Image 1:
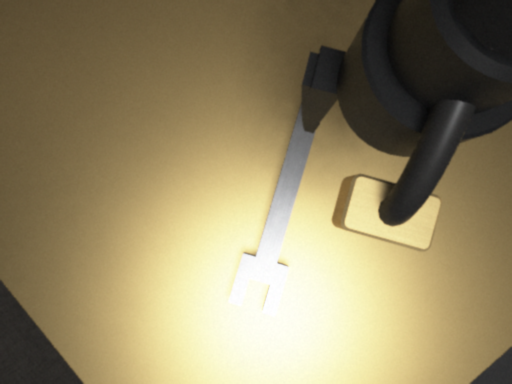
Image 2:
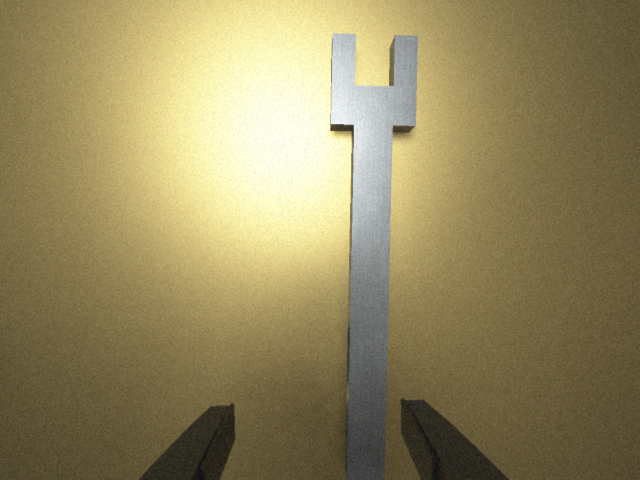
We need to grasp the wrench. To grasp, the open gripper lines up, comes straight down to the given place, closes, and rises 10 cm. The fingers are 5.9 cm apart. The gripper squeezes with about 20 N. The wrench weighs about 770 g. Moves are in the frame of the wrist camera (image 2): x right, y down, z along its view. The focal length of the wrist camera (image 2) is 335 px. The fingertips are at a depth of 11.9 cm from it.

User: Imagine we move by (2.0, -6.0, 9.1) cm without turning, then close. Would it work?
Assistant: Yes.

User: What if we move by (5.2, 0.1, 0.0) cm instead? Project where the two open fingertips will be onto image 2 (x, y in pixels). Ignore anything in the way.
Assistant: (381, 422) and (545, 417)

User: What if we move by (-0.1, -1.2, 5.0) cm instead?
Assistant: (258, 344) and (375, 340)

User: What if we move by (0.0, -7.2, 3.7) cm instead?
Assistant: (255, 224) and (381, 221)
